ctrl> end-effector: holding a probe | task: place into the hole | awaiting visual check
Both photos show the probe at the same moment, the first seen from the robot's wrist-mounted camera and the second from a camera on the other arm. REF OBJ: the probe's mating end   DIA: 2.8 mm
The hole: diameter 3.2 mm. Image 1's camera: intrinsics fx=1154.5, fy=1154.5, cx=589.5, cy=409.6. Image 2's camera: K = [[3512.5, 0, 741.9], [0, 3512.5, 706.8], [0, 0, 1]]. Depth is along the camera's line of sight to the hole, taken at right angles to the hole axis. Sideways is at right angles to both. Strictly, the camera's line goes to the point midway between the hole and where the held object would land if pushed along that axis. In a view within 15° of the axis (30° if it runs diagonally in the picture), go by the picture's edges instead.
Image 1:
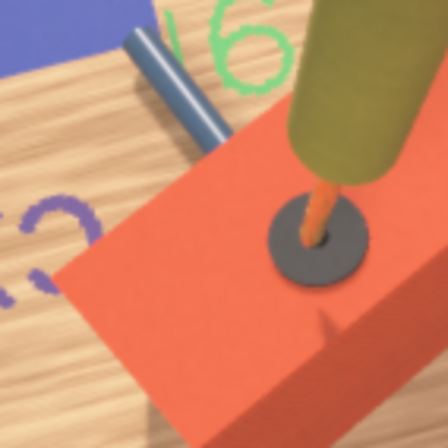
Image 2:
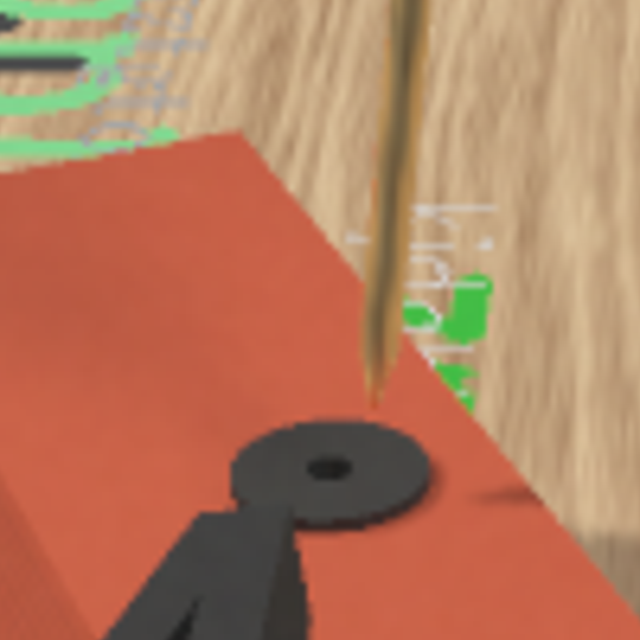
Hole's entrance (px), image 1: [317, 237]
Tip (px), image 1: [307, 246]
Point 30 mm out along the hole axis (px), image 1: [253, 129]
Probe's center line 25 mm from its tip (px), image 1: [333, 166]
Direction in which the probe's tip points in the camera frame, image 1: [-0.34, 0.22, 0.92]
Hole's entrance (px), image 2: [329, 468]
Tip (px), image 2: [373, 410]
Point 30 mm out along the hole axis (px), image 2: [301, 52]
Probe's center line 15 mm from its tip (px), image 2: [393, 184]
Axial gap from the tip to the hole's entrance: 5.1 mm
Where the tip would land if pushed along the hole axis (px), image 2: [377, 476]
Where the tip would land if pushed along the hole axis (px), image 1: [316, 260]

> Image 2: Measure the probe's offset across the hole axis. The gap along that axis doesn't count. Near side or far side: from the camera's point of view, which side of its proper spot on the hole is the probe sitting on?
Near side

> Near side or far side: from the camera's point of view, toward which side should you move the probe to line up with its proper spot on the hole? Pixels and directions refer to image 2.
Far side

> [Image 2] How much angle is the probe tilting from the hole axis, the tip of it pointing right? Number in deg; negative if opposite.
-8.7

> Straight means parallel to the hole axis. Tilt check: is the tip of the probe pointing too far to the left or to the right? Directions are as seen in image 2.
left

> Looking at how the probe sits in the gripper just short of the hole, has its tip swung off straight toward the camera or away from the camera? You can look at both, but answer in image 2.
Its tip has swung 18.1° toward the camera.

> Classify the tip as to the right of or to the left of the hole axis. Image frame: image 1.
Left

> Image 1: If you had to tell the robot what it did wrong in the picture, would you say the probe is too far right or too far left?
I'd say it's too far left.
